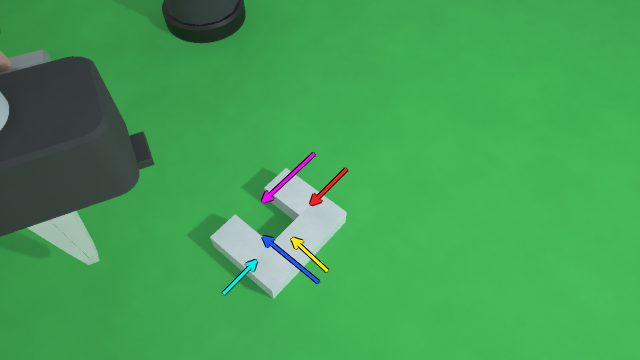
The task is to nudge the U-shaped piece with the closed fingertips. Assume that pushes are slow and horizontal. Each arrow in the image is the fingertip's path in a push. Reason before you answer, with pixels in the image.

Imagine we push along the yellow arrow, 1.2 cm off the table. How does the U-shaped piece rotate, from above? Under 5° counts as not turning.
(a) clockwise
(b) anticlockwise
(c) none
Center of mass: (283, 232)
Path: (326, 270) to (293, 239)
The line of the push goes through the center of mass.
That leaves almost no lever to turn it.
Answer: c
